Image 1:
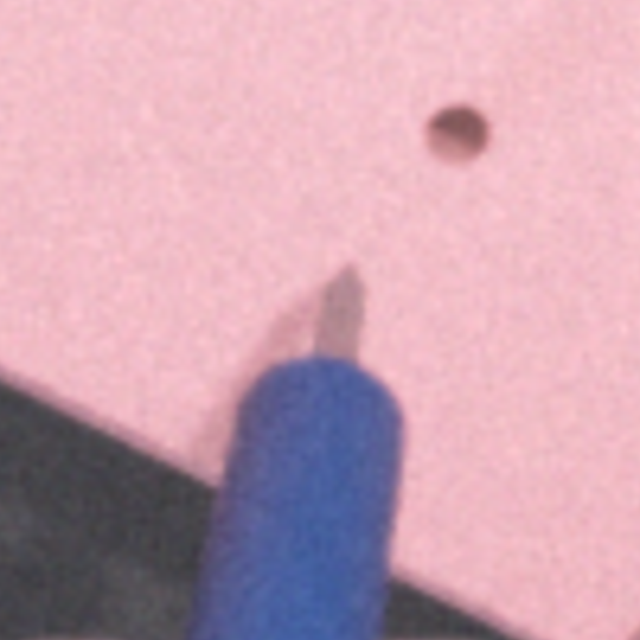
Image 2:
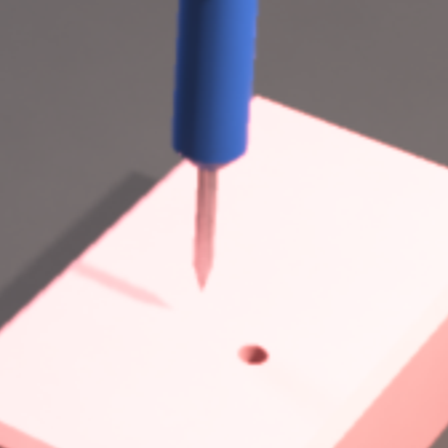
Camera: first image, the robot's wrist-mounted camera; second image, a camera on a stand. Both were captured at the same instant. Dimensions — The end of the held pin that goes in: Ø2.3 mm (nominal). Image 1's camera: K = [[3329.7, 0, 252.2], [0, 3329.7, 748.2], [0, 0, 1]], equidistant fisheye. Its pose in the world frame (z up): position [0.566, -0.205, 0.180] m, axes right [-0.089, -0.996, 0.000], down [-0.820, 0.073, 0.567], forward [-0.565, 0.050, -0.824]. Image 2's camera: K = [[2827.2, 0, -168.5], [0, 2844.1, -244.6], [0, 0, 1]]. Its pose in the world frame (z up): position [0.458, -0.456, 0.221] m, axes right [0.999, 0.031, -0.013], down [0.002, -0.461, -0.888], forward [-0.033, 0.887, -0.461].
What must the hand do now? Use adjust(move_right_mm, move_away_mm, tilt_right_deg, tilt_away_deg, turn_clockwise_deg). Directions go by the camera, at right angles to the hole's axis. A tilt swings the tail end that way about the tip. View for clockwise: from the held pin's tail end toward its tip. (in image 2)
adjust(6.0, -5.4, 0, -6, 0)
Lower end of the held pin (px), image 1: (350, 264)
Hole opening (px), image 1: (457, 134)
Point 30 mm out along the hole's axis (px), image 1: (493, 407)
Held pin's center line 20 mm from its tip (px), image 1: (317, 449)
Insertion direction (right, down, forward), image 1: [0.00, -0.57, 0.82]
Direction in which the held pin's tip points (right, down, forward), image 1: [0.10, -0.56, 0.82]
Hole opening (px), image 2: (252, 354)
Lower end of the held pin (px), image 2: (201, 291)
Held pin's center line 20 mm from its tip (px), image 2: (210, 131)
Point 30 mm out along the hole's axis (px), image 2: (268, 127)
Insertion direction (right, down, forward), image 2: [0.01, 0.89, 0.46]
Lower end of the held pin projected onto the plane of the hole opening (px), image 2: (199, 318)
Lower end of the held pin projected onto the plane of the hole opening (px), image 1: (348, 232)

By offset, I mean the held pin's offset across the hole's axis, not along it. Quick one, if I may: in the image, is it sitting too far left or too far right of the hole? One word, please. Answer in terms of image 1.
left

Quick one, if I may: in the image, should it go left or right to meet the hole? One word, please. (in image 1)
right
